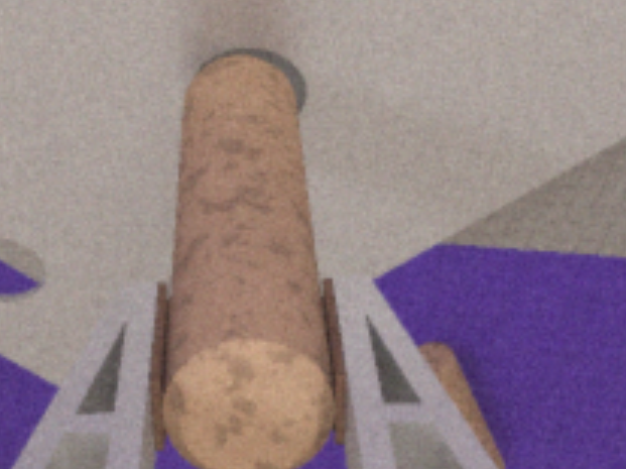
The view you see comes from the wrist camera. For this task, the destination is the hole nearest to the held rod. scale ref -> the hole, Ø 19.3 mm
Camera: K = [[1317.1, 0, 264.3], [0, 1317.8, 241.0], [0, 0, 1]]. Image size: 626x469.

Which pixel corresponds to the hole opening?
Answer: (248,93)
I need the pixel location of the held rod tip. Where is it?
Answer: (239,104)
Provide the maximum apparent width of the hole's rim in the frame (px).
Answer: 116 px
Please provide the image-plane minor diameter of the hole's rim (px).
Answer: 87 px
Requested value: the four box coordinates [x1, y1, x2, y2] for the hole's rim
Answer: [190, 48, 306, 135]
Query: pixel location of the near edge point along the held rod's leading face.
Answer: (239,63)
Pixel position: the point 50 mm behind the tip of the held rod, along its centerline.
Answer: (244,252)
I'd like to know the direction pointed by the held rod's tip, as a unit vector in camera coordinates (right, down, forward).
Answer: [-0.03, -0.48, 0.88]
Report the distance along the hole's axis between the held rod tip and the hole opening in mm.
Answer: 3 mm
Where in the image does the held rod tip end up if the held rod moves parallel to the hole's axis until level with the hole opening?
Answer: (239,94)
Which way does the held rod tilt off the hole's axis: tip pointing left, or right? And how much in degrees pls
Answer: left, 1 degree
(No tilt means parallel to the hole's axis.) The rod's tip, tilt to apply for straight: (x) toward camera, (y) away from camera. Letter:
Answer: x
